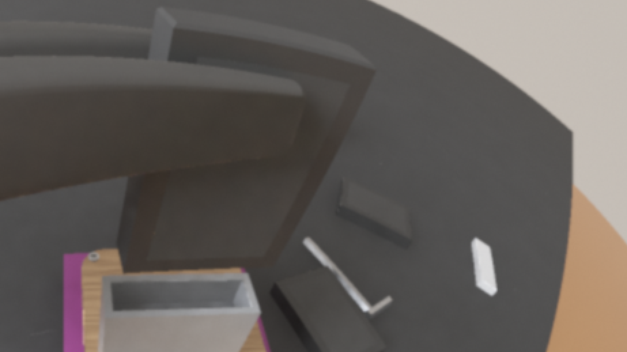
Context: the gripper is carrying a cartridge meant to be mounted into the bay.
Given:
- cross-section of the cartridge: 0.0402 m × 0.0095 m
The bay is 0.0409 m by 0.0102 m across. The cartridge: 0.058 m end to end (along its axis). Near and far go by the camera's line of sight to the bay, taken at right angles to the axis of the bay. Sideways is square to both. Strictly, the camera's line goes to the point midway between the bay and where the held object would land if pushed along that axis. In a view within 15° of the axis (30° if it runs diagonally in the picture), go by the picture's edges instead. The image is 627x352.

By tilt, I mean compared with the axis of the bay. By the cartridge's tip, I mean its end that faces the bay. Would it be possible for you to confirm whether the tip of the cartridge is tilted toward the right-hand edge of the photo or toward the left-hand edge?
It is tilted toward the left-hand edge.
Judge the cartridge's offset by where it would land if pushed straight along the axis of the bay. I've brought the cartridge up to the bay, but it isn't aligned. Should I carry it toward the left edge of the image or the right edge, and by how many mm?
The left edge, 1.2 mm
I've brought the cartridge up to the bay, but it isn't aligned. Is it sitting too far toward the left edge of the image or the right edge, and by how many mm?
The right edge, 1.2 mm
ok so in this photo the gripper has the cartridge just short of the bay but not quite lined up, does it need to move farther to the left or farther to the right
farther to the left
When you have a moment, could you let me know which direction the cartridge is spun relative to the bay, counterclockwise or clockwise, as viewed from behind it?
Counterclockwise
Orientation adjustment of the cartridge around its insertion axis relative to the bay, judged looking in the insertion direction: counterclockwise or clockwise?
clockwise
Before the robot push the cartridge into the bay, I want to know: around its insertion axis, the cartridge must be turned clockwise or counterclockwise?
Clockwise
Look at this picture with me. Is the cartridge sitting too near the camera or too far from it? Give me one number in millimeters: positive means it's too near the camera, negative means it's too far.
+3.3 mm
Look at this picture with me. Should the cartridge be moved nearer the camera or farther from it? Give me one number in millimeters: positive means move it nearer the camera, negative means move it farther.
-3.3 mm
